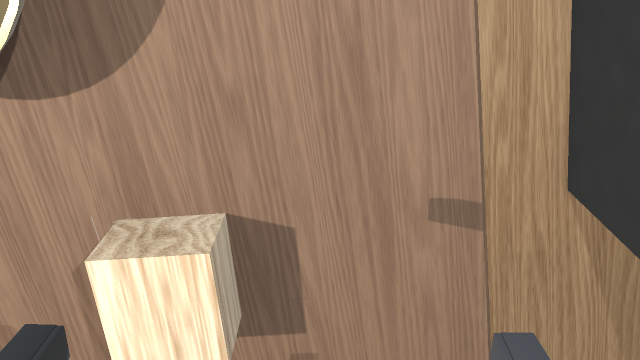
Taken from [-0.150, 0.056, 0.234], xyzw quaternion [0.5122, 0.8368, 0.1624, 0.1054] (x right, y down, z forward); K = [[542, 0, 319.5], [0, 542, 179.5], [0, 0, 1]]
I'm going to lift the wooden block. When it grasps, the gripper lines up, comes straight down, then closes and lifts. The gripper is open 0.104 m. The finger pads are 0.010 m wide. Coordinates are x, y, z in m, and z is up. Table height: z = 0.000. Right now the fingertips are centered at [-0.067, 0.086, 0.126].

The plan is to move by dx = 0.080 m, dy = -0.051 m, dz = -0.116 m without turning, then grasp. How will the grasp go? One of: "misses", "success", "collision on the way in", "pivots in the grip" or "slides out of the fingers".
success
